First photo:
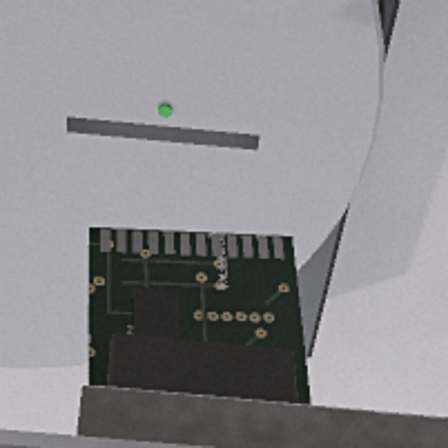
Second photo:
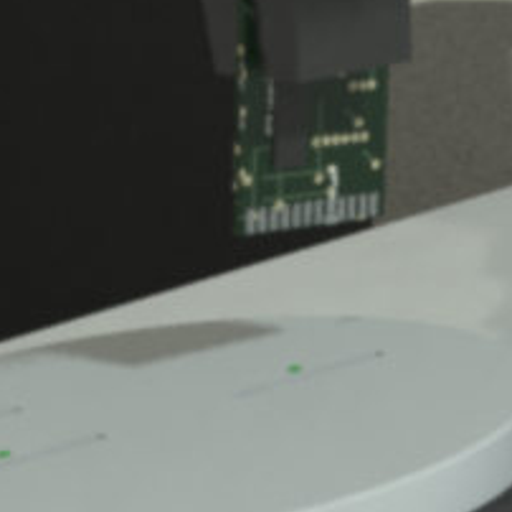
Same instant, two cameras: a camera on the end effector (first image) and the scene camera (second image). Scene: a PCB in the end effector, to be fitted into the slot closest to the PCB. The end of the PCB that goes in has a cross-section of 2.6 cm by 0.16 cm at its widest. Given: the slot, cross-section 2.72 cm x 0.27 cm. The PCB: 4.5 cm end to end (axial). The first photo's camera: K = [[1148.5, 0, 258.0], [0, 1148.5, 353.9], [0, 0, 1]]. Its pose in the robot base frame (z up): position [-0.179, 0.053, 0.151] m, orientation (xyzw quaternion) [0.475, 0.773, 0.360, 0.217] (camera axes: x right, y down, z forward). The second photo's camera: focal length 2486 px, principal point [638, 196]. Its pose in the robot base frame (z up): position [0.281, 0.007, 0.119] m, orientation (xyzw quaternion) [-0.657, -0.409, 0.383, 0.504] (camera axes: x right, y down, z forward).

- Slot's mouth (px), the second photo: [310, 373]

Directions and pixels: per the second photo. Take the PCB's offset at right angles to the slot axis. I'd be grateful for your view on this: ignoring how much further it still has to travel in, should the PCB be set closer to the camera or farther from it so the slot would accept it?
closer

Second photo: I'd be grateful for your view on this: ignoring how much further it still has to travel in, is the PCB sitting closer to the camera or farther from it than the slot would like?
farther
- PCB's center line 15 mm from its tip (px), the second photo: [312, 128]
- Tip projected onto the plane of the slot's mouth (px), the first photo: [196, 125]

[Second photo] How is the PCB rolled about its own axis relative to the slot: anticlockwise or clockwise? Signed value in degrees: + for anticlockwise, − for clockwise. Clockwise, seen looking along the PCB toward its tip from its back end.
-2
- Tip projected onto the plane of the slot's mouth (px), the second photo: [326, 364]

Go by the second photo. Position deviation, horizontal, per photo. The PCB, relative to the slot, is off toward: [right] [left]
Right

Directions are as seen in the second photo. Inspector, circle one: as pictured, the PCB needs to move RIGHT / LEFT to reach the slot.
Left
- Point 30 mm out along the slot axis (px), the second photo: [286, 180]
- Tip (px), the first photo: [191, 234]
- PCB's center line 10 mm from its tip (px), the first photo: [195, 298]

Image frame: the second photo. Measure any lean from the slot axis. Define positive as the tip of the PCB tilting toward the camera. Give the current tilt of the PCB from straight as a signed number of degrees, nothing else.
-4

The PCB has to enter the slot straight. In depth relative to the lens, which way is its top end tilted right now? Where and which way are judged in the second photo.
Toward the lens
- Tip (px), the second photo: [310, 225]

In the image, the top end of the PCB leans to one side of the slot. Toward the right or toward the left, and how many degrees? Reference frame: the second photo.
Toward the right, 8°

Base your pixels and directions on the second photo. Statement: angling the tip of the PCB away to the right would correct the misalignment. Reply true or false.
true
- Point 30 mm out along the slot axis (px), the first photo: [152, 287]
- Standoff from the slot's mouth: 2.20 cm
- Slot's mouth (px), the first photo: [163, 133]
